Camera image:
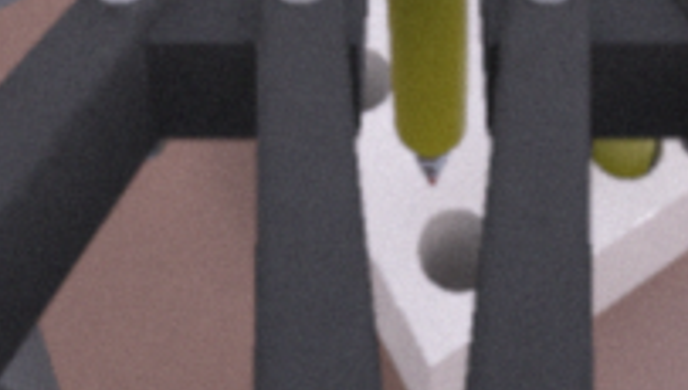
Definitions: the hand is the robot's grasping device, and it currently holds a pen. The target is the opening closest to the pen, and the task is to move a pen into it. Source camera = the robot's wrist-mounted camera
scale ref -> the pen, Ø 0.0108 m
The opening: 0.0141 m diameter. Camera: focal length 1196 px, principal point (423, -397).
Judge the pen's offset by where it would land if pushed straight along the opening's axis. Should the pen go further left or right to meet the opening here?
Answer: right

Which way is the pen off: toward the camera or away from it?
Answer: Toward the camera, 4 mm.

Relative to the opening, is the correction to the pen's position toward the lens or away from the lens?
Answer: Away from the lens
